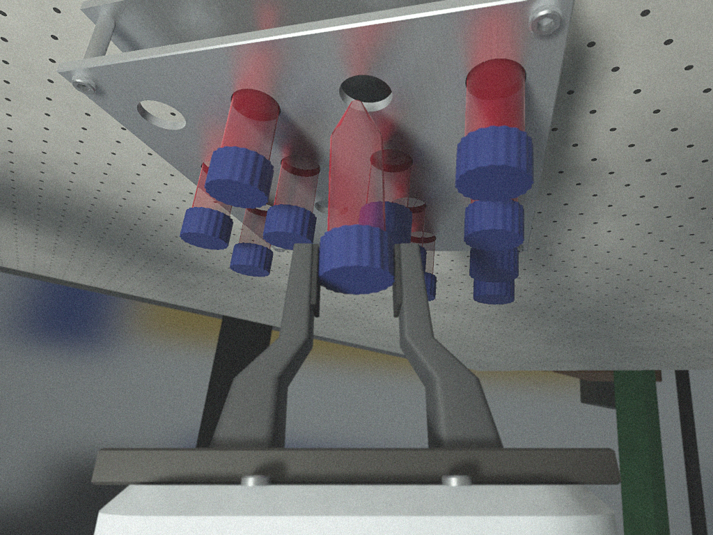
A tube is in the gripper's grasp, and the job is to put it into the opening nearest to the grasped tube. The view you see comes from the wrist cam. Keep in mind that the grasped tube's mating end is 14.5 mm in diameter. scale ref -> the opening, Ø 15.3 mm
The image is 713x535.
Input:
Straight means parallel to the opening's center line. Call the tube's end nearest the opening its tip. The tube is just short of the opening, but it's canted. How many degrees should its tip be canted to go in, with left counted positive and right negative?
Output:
-6°

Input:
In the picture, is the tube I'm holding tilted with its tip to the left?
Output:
Yes

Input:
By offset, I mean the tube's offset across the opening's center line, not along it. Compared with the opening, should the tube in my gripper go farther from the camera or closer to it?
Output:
It should go closer to the camera.

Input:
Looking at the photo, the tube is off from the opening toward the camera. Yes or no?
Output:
No

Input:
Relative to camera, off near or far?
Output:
Far

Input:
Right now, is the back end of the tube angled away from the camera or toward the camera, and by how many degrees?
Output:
Toward the camera, 7 degrees

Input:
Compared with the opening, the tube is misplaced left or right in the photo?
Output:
Left

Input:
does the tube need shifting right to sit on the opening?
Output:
yes
